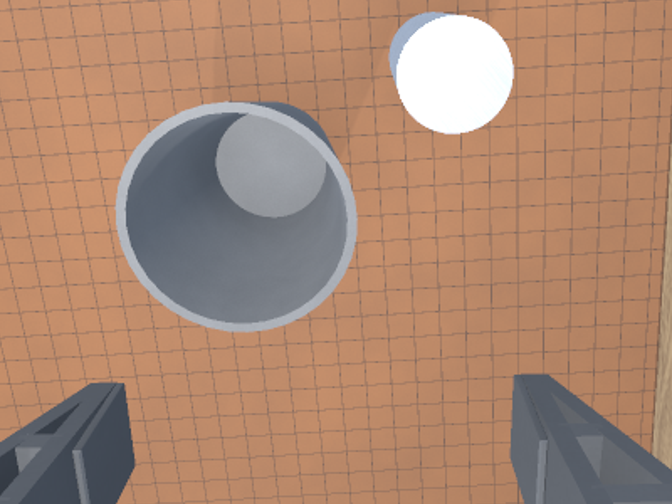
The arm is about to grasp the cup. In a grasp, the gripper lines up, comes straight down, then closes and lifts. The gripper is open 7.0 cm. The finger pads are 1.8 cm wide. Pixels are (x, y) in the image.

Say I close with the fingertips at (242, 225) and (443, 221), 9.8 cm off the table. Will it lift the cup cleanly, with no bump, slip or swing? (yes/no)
no
